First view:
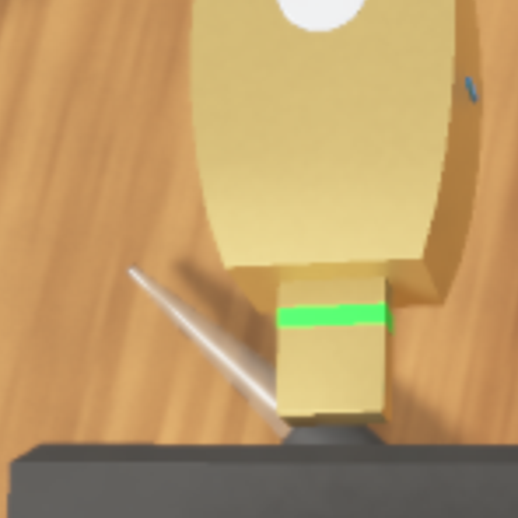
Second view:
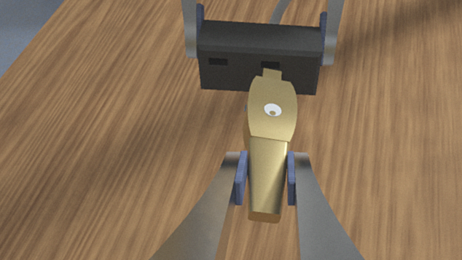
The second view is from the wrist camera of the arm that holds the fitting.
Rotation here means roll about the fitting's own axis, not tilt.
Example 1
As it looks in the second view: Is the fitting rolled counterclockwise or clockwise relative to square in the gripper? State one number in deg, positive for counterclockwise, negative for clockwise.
-12.0

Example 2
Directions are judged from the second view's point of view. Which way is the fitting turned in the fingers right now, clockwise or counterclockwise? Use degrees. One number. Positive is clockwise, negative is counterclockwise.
12.0
